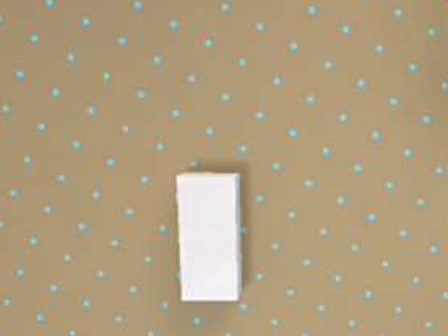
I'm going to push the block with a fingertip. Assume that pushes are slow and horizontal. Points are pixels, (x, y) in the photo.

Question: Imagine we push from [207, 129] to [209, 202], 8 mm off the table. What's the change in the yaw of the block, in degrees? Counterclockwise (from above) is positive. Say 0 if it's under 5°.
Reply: 0
